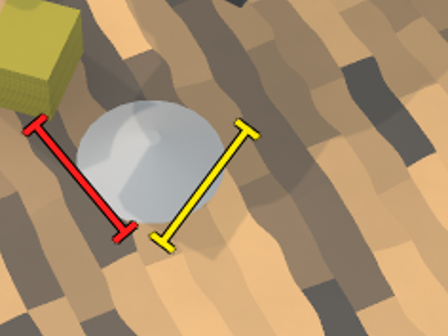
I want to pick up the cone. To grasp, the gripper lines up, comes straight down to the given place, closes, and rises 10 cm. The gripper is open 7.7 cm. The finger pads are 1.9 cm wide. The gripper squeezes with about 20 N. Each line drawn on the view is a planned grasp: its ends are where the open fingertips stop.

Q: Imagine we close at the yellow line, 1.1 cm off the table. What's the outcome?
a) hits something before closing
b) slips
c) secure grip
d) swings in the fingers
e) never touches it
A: e
